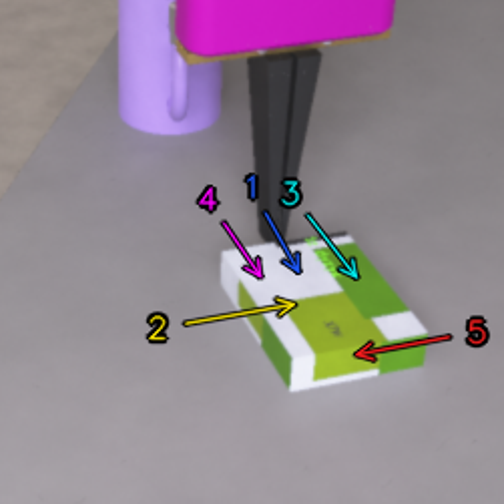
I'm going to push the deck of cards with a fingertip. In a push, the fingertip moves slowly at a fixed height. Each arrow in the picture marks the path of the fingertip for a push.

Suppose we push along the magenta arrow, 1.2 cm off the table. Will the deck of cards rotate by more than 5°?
Yes
